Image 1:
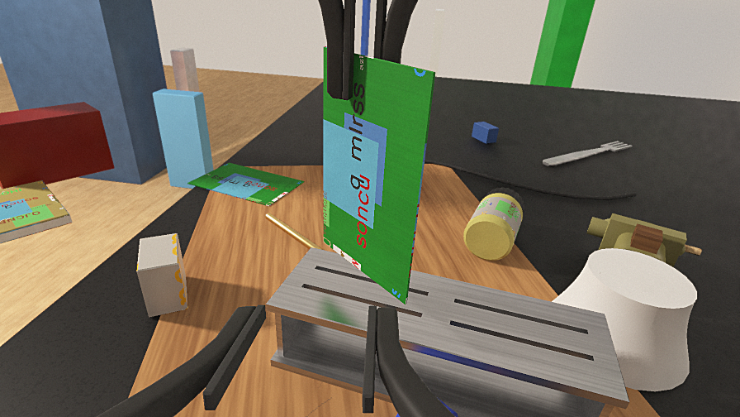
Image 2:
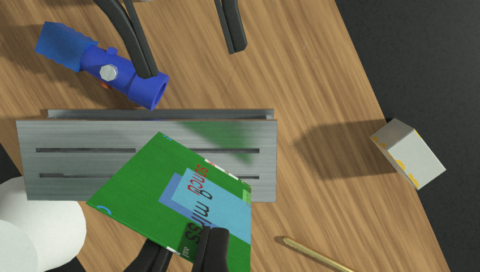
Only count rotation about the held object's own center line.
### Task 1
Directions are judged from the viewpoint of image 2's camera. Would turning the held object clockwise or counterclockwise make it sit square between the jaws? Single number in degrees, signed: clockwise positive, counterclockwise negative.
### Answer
-32
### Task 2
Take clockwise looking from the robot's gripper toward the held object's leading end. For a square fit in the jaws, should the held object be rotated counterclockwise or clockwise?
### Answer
counterclockwise
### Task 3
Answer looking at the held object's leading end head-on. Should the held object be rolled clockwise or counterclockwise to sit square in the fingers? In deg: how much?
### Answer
32 degrees clockwise
